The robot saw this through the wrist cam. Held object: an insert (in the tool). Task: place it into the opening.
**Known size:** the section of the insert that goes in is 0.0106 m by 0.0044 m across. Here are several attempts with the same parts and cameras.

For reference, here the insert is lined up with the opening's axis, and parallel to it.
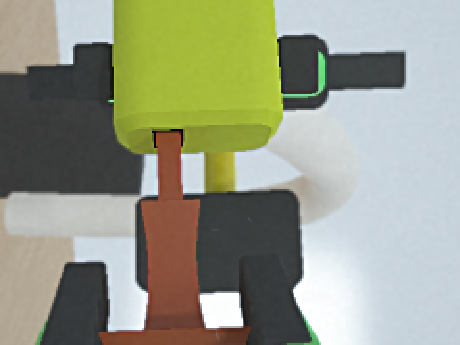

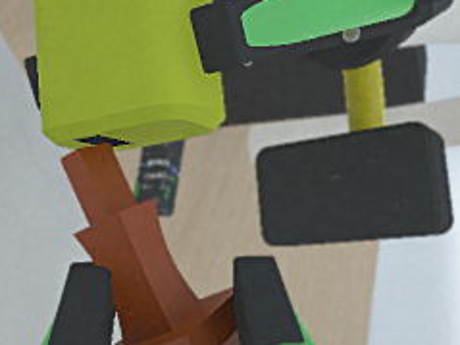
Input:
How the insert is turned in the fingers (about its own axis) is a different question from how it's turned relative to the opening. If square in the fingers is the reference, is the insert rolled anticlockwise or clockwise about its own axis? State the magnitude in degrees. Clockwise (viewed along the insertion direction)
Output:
28° anticlockwise
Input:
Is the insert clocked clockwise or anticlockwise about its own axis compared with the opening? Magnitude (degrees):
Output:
1° anticlockwise
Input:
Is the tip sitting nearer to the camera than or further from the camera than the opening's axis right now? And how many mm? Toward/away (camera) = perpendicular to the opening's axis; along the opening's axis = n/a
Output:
2.4 mm nearer

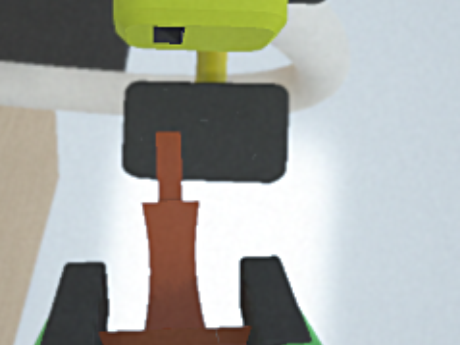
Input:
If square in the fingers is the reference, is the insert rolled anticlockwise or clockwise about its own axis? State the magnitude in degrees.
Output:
0°
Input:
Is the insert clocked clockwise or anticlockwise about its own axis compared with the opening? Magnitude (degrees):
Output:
2° anticlockwise
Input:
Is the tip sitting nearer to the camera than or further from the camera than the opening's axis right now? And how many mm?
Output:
3.2 mm further

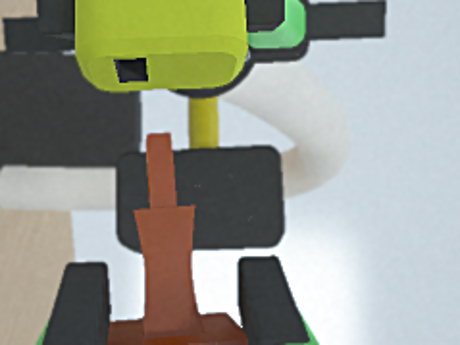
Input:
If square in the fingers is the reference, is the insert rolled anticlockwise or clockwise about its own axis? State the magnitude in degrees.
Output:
3° clockwise
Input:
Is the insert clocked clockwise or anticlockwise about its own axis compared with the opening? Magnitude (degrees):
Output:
3° clockwise
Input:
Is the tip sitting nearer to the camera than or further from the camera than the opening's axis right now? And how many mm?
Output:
0.5 mm nearer

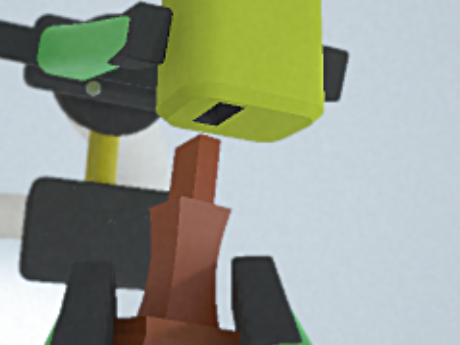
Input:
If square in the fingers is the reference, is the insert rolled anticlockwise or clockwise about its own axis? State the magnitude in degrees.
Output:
27° clockwise
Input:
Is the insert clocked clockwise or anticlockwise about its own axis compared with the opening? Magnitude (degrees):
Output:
2° clockwise
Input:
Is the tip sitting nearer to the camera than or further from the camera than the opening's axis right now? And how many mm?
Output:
1.1 mm nearer

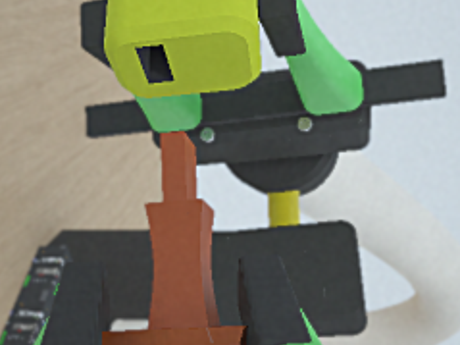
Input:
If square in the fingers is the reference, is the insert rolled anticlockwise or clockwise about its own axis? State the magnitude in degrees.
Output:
13° anticlockwise
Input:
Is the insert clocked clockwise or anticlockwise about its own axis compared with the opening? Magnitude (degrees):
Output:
2° anticlockwise
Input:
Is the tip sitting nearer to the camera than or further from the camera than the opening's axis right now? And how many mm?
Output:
1.5 mm nearer

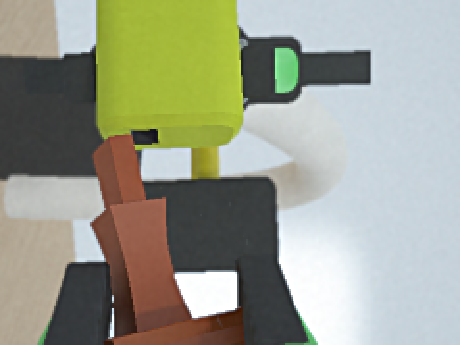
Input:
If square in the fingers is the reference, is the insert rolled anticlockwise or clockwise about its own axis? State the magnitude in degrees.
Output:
23° clockwise
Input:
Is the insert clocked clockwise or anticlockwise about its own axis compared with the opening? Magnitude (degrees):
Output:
23° clockwise
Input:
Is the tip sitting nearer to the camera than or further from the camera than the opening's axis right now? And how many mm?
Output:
17.6 mm nearer

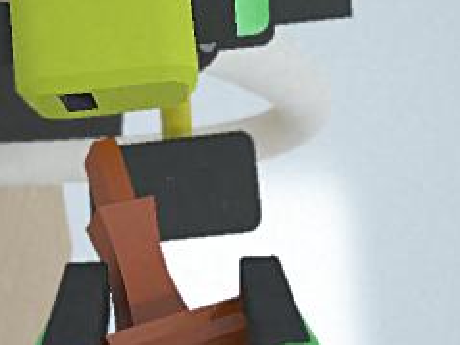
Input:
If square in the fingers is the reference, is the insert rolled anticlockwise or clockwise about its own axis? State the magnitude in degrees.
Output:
19° clockwise
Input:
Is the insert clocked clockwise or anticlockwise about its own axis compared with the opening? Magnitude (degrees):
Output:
20° clockwise
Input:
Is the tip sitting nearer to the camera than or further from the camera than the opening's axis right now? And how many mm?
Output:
9.6 mm further
